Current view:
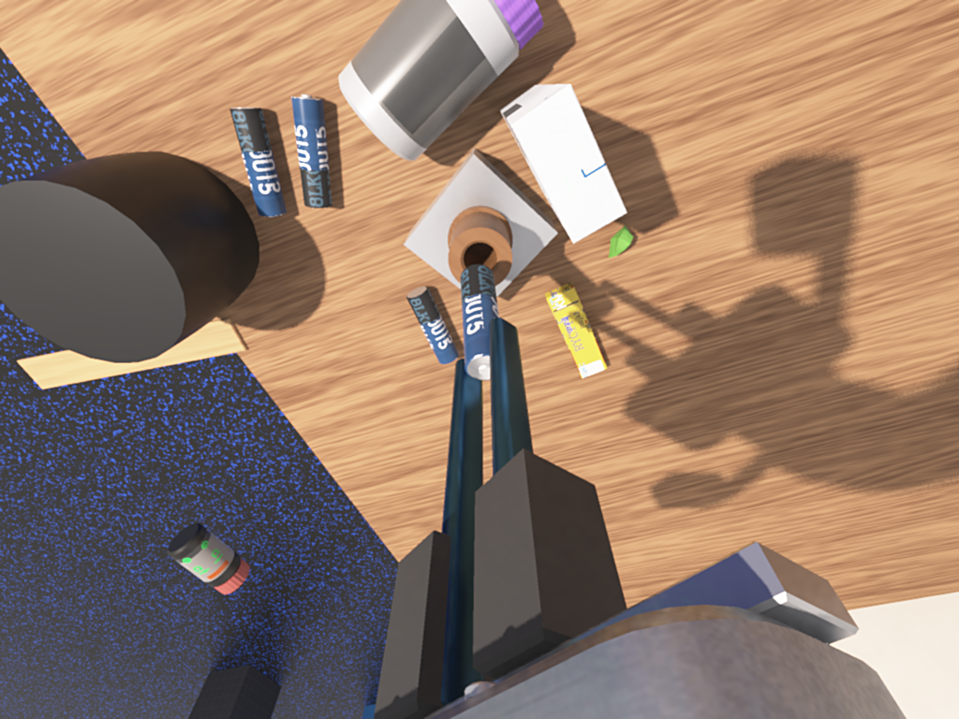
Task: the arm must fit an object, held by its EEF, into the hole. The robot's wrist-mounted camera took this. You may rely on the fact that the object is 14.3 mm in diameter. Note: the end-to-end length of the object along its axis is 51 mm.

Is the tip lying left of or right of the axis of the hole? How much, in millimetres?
Left, 1.3 mm
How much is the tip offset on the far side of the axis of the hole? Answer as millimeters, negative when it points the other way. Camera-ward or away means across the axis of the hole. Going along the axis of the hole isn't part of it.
+1.8
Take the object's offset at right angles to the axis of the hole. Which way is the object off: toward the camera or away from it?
Away from the camera, 1.8 mm.
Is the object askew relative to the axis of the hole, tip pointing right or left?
Left
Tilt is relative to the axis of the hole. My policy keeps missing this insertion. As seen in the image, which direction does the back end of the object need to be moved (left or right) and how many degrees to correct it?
Left, 4 degrees
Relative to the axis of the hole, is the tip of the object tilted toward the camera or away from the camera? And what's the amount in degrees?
Toward, 17°
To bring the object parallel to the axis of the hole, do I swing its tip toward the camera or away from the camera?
Away
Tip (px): (477,277)
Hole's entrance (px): (480,260)
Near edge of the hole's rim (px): (480,243)
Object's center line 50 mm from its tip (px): (485,368)
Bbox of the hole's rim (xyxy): [463, 243, 497, 276]
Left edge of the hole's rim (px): (463,259)
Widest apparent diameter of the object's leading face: 34 px
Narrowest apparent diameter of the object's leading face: 26 px
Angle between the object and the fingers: 15°
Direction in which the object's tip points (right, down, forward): [-0.06, -0.76, 0.65]
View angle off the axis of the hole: 19°
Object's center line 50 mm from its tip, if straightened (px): (476,334)
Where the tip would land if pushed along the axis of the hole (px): (477,263)
